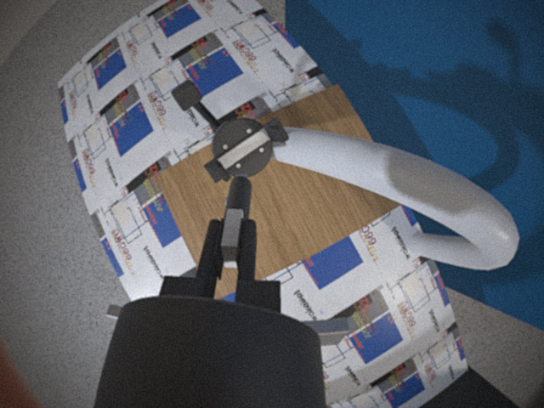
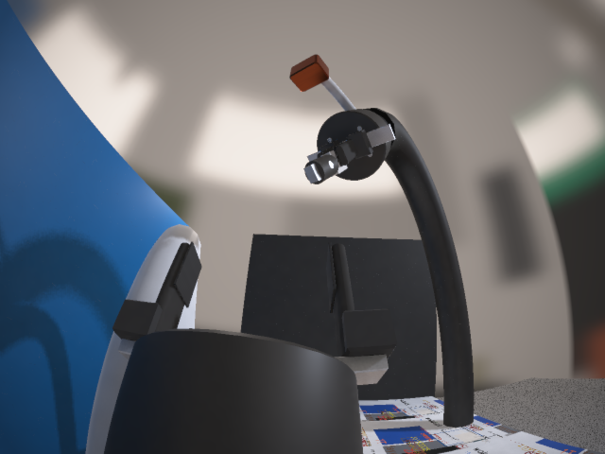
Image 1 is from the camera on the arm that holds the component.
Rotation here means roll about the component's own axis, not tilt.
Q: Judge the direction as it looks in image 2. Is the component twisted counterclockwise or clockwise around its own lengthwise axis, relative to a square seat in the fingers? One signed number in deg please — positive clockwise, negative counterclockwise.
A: -3
